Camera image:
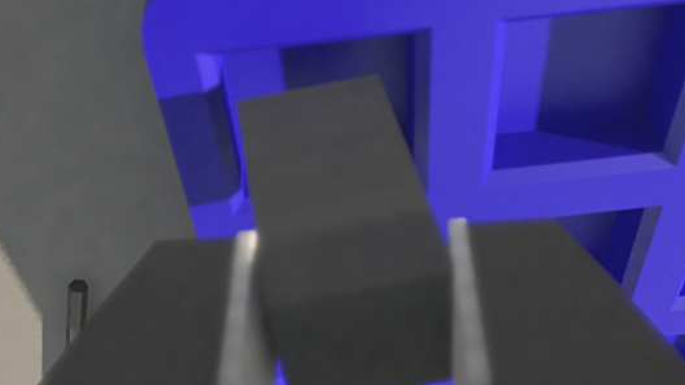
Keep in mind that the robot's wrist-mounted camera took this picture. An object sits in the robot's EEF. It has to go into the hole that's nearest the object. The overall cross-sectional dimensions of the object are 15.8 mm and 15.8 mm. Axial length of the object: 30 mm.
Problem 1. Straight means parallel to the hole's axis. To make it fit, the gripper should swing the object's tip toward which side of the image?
Right
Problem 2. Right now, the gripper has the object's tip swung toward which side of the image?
Left
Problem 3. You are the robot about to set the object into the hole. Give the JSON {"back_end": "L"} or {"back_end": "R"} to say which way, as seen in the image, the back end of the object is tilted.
{"back_end": "R"}
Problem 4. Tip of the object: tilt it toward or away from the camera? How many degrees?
Toward, 2°
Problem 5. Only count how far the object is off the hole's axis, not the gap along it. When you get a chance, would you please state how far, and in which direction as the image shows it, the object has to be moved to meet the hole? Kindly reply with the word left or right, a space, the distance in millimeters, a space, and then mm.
right 1.2 mm
